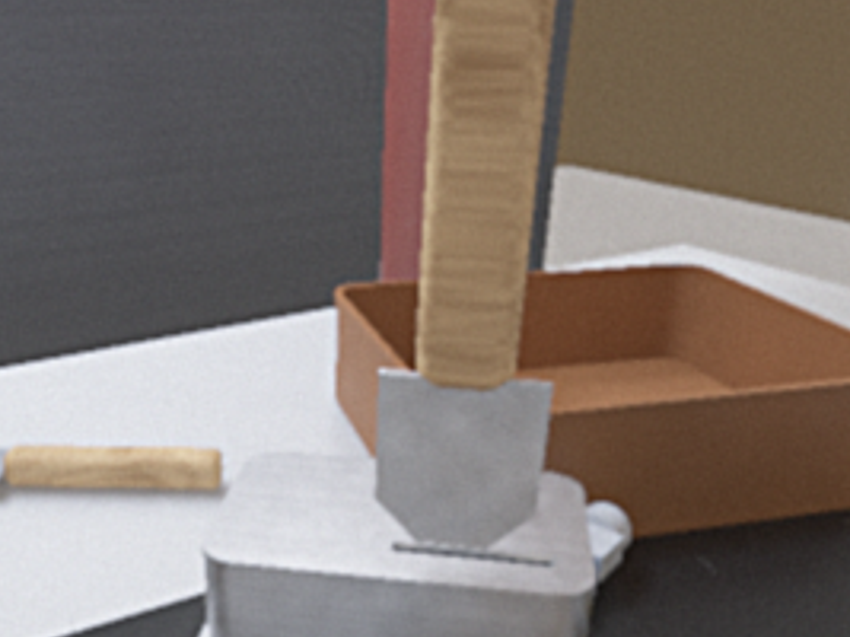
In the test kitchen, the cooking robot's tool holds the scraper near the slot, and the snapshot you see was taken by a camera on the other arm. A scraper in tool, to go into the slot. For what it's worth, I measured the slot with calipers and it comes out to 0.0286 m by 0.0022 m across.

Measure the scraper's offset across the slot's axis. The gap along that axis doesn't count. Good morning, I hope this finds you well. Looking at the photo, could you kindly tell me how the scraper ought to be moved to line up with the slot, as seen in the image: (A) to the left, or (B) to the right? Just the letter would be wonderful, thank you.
B

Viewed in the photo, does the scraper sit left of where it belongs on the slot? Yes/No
Yes

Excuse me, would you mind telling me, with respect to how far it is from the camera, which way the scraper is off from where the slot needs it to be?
Too near the camera
